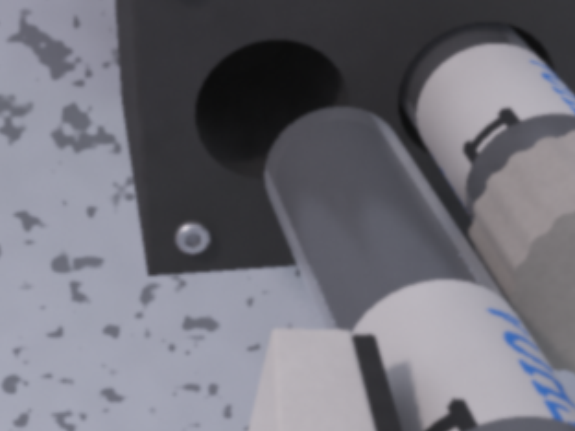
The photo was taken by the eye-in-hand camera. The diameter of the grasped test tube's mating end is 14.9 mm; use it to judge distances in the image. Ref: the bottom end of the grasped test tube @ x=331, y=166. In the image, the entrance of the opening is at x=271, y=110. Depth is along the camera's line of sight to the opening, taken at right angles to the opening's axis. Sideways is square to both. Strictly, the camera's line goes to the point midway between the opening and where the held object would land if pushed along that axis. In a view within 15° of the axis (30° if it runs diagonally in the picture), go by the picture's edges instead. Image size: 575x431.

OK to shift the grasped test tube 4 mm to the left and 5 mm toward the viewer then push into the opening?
Yes. It's already straight, so go ahead.

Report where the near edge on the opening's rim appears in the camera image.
x=243, y=46

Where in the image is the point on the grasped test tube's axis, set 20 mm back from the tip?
x=379, y=255

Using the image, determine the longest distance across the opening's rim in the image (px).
156

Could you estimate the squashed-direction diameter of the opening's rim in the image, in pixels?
137

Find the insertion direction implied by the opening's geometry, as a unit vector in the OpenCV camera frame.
[0.05, -0.43, 0.90]

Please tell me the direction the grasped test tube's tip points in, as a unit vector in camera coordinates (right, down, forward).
[0.01, -0.42, 0.91]

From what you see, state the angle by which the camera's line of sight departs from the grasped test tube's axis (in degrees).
29

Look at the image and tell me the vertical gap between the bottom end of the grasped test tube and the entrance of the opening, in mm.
8

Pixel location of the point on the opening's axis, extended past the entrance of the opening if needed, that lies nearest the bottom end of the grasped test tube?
x=283, y=140

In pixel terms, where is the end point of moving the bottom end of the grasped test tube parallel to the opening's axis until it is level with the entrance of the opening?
x=317, y=135

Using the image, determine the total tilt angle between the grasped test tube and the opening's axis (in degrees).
2
